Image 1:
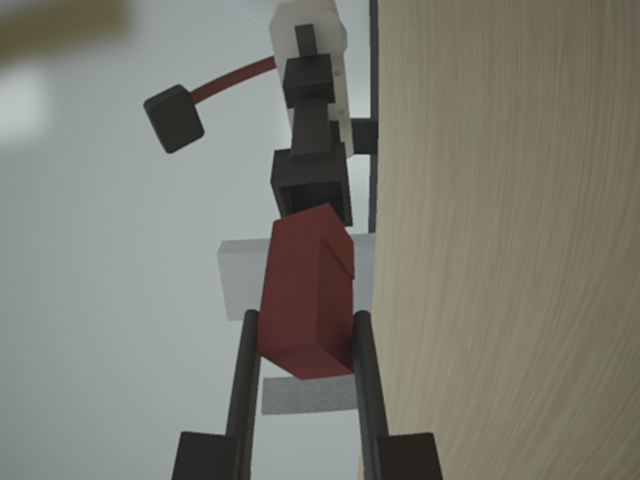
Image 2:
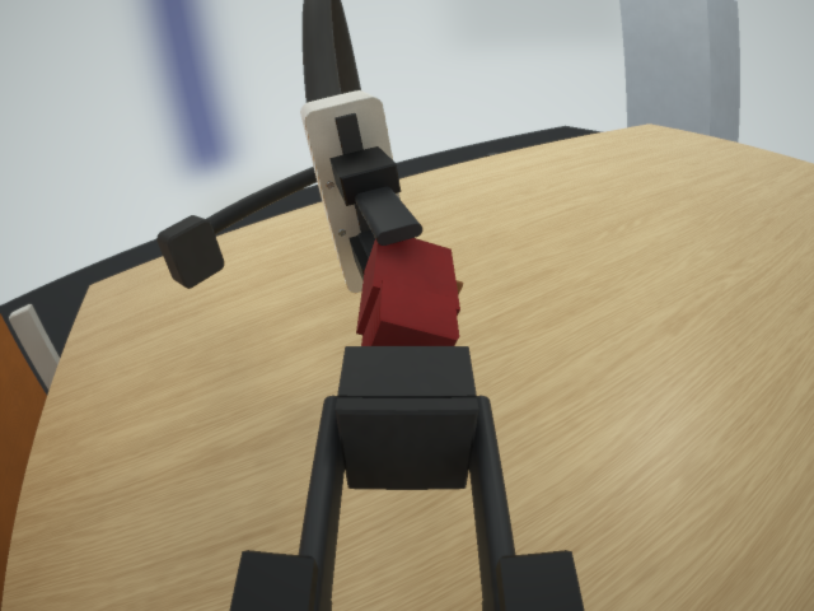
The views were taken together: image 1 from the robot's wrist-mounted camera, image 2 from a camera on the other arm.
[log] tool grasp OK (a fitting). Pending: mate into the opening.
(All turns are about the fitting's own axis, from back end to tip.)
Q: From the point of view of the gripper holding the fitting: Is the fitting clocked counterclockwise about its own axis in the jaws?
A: Yes
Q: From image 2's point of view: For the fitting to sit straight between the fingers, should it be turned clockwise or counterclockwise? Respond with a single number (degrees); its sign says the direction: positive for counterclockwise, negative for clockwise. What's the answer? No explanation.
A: 28
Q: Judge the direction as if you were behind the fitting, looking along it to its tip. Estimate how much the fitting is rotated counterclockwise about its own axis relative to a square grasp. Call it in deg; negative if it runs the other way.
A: 28
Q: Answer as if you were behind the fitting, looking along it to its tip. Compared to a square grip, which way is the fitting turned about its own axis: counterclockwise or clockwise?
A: Counterclockwise
